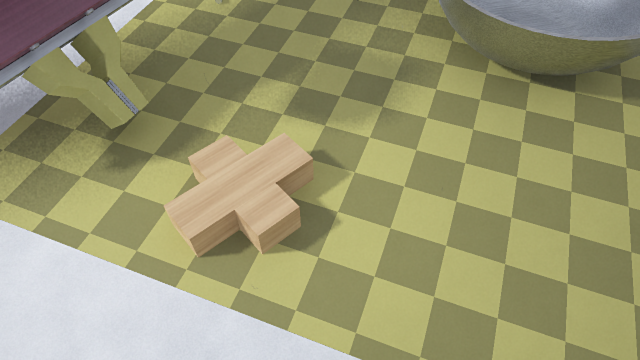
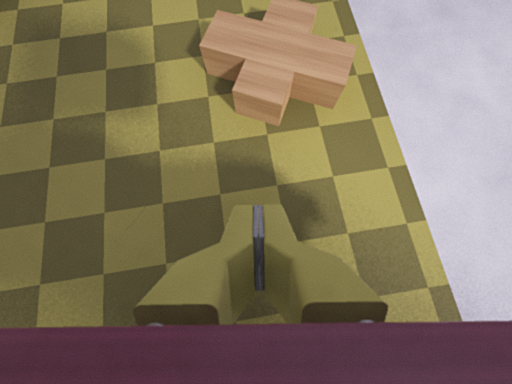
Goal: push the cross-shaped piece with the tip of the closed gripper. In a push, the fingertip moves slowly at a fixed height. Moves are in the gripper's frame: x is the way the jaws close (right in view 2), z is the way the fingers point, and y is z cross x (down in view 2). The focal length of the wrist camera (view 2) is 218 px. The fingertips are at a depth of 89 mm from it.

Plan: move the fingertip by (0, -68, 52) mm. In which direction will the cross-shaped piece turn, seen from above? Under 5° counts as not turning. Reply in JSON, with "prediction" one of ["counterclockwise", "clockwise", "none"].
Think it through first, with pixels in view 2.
The push goes from (258, 228) to (254, 57).
In view 2, it goes mostly up.
The center of mass is at (276, 60). Projected to the push's height, it's at (276, 55).
The push's line passes left of the center of mass.
Pushing up, left of the center of mass, turns it clockwise.
Answer: {"prediction": "clockwise"}

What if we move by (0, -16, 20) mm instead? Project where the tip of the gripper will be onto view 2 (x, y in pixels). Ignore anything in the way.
(257, 176)
